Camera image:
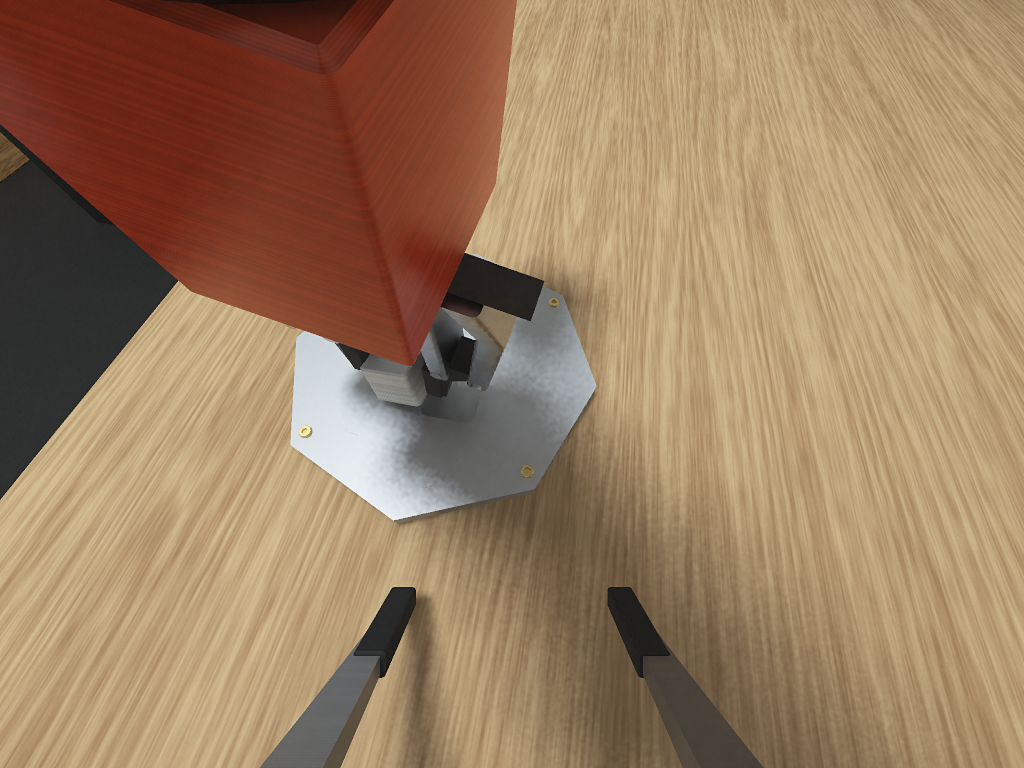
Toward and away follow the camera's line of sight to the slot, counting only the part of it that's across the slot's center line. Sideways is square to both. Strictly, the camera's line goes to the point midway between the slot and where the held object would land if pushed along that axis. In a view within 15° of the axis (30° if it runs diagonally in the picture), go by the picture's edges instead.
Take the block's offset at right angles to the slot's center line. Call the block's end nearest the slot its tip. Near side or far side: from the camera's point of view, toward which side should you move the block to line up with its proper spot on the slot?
Near side
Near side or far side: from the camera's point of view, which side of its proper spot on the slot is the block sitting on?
Far side
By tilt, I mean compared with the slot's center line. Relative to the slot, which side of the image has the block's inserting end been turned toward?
Right
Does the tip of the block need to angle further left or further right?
Further left
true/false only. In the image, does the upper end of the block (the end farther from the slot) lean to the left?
true
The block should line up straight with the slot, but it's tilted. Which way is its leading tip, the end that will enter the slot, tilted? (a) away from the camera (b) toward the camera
b
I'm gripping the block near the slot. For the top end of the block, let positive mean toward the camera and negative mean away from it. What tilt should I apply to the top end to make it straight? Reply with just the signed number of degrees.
14
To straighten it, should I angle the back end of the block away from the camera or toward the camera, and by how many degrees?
Toward the camera, 14 degrees
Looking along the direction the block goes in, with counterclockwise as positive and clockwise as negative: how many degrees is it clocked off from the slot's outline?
-7°
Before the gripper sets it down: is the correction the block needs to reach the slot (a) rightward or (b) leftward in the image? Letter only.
a
